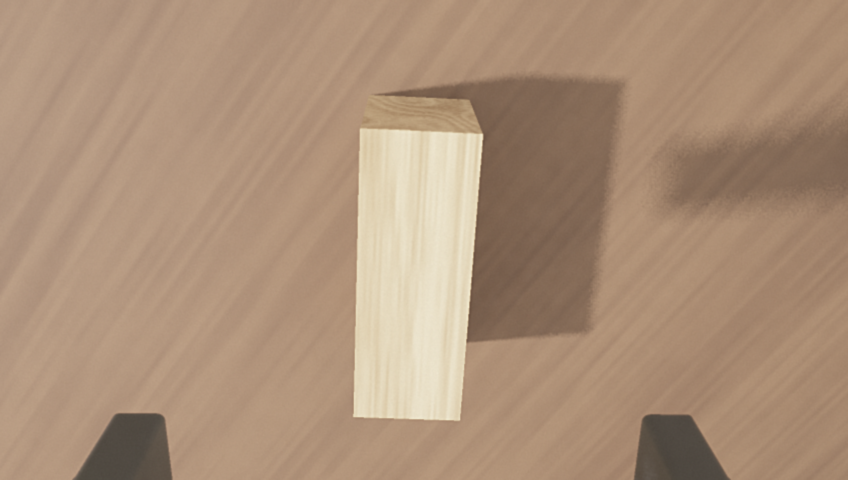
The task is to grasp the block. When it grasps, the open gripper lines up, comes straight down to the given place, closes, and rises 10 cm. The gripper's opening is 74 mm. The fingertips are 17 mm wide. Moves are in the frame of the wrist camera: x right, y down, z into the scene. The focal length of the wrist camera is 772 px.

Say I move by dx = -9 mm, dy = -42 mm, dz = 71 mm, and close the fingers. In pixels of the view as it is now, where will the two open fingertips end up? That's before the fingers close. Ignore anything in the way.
(226, 216) and (521, 218)

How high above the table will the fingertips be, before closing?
33 mm

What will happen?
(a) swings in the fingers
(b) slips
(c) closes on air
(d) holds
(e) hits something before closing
d

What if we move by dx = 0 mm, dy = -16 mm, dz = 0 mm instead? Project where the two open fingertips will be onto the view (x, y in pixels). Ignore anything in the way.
(171, 361) and (634, 363)

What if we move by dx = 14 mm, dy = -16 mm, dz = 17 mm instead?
(282, 346) and (687, 348)

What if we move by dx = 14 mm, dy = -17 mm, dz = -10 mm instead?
(243, 365) and (745, 367)

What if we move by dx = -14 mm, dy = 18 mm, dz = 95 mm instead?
(232, 432) and (494, 433)

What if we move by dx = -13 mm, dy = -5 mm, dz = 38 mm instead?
(166, 388) and (521, 389)

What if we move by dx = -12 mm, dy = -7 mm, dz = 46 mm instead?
(186, 370) and (523, 371)
